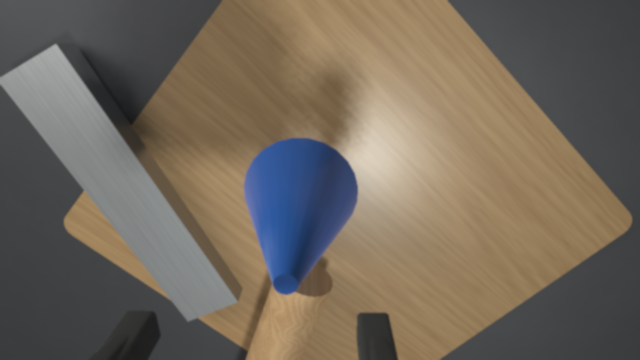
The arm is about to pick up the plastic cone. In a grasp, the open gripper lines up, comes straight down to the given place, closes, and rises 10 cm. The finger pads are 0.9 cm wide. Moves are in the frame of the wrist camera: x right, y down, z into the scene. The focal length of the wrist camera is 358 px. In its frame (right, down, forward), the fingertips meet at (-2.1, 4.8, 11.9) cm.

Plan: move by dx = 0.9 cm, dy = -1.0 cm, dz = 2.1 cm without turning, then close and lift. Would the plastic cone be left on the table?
No

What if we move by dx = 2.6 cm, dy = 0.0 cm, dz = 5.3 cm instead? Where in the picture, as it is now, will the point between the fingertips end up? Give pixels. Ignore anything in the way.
(329, 280)

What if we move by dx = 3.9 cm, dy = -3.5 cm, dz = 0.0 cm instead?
(373, 220)

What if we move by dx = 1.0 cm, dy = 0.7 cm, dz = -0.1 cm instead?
(286, 347)

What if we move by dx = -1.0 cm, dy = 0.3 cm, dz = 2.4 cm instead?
(243, 308)
